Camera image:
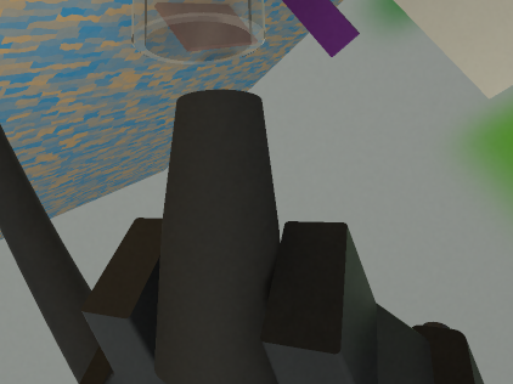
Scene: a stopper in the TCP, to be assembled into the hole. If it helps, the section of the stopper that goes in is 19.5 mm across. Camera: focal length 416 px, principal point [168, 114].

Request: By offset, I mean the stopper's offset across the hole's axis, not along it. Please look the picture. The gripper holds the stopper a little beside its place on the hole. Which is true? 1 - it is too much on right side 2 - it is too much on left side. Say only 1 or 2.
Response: 1
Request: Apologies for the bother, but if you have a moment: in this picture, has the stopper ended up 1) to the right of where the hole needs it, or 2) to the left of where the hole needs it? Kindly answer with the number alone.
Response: 1
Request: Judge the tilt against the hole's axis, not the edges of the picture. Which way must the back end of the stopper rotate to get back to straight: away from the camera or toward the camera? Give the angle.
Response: Away from the camera, 2.3°
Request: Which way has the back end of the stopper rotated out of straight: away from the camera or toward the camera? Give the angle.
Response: Toward the camera, 2.3°
